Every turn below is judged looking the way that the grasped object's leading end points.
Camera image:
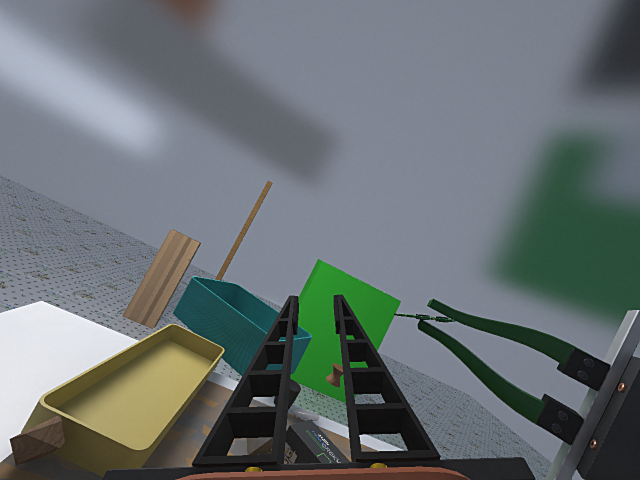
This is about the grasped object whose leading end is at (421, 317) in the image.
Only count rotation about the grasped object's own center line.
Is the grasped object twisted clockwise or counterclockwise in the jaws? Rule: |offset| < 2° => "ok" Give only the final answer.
clockwise
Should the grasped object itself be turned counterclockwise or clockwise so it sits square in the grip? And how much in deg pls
24° counterclockwise
